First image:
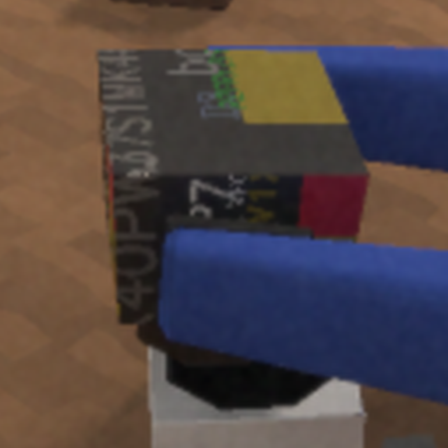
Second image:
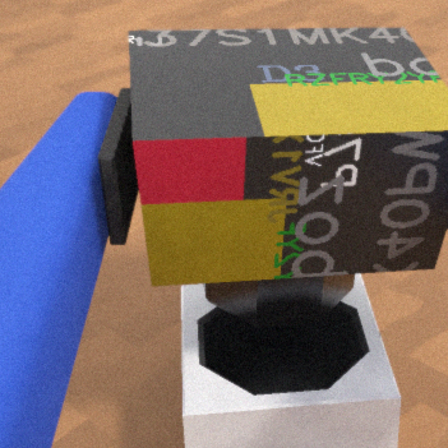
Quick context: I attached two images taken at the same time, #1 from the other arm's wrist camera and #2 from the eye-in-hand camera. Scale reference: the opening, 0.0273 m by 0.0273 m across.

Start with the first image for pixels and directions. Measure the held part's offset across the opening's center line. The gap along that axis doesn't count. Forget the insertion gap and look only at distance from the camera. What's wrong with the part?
Too close to the camera.
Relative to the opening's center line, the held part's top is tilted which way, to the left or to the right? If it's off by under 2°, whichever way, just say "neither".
right
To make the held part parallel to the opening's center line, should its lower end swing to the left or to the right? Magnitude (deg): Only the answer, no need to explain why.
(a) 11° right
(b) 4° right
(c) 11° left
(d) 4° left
b
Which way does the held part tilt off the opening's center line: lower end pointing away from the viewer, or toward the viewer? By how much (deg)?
3° toward
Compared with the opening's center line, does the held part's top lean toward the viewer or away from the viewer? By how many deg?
3° away
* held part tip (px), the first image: (211, 325)
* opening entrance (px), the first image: (250, 357)
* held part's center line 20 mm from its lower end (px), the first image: (216, 220)
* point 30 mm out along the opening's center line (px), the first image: (250, 207)
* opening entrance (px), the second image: (281, 335)
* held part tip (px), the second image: (275, 278)
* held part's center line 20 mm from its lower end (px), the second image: (281, 185)
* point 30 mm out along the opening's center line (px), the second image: (280, 187)
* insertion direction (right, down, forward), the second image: [0.00, 0.89, 0.46]
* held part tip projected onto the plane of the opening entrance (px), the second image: (275, 312)
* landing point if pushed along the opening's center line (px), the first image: (211, 360)
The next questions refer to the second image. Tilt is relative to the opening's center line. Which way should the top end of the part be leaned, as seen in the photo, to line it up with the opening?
Left
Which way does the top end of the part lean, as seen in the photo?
Right
